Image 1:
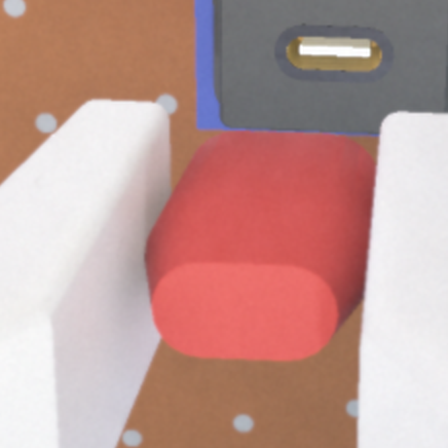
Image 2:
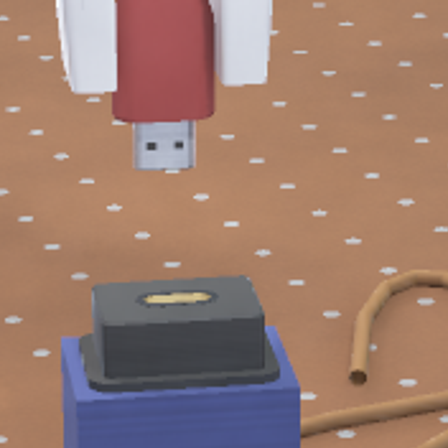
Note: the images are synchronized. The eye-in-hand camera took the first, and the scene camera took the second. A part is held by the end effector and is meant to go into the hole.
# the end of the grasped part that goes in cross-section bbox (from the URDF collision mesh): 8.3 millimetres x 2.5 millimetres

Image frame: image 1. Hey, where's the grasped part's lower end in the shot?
(294, 146)
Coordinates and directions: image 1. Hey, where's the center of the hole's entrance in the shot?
(334, 53)
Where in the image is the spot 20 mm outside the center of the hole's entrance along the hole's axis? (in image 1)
(313, 139)
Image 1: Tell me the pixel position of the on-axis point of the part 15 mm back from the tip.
(270, 227)
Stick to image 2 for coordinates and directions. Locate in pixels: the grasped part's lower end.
(164, 168)
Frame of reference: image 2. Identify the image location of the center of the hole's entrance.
(177, 298)
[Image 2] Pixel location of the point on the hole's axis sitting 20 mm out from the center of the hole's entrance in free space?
(174, 157)
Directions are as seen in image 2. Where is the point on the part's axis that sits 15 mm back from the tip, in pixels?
(162, 56)
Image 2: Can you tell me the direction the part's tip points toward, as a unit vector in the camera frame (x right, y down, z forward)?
[0.03, 0.93, 0.38]
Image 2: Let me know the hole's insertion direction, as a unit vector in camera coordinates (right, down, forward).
[0.03, 0.90, 0.44]
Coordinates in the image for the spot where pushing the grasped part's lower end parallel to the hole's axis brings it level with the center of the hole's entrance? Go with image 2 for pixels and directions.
(166, 301)
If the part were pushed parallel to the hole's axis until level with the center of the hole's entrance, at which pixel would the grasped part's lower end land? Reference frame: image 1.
(317, 64)
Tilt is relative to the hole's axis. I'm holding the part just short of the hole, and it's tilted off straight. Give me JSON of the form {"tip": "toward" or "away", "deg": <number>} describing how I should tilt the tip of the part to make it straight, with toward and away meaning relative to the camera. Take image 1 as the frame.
{"tip": "toward", "deg": 4}
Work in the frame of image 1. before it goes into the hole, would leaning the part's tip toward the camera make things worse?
no
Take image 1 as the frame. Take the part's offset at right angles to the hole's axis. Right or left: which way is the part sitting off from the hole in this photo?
left
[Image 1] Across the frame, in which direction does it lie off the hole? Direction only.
left
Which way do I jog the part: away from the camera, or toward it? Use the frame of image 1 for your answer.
toward
